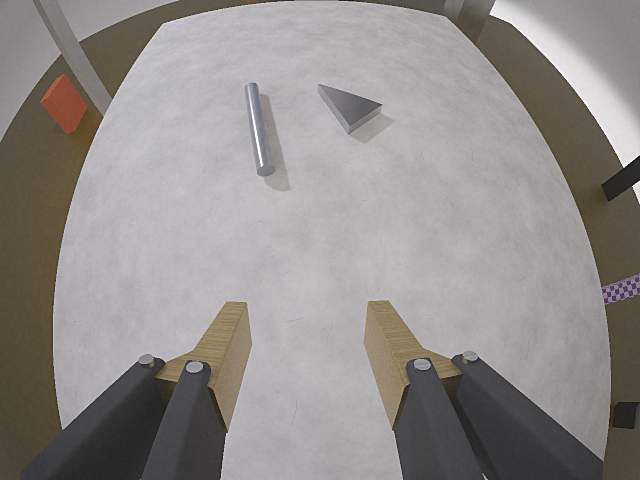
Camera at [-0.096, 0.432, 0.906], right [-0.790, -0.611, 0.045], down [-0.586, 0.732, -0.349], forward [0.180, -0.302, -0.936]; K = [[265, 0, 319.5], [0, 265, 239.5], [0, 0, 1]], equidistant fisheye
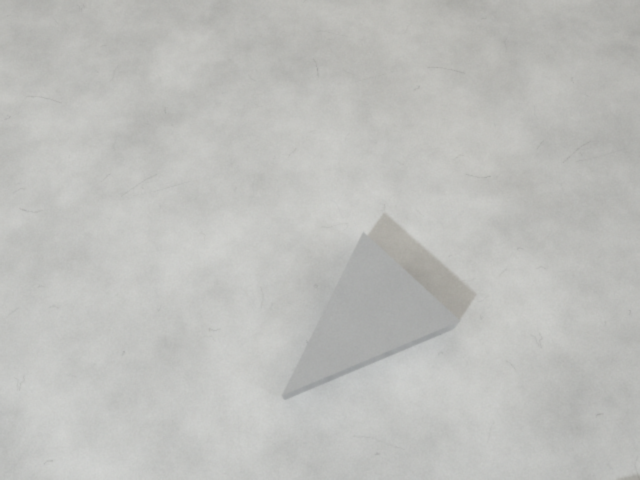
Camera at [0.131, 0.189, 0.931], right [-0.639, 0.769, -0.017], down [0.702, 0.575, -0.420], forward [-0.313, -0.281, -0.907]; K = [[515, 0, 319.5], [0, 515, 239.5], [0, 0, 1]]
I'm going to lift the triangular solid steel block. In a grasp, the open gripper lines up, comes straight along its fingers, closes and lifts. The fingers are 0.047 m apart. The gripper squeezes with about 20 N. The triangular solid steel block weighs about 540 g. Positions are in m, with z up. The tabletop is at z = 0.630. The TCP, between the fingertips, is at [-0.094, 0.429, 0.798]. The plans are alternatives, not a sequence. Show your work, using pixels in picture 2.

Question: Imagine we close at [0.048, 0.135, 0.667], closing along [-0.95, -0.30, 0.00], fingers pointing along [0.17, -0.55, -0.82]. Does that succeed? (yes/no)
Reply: Open fingertips: [334, 318] and [364, 243]
Their height above the table: 0.037 m
Way in: clear.
Between the pads: nothing. They close 0.016 m short of it.
Answer: no

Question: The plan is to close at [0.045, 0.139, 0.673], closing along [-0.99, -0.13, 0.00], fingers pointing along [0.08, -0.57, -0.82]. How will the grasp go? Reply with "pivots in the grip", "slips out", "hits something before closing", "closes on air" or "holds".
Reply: Open fingertips: [336, 312] and [381, 242]
Their height above the table: 0.043 m
Way in: clear.
Between the pads: nothing. They close 0.023 m short of it.
Answer: closes on air
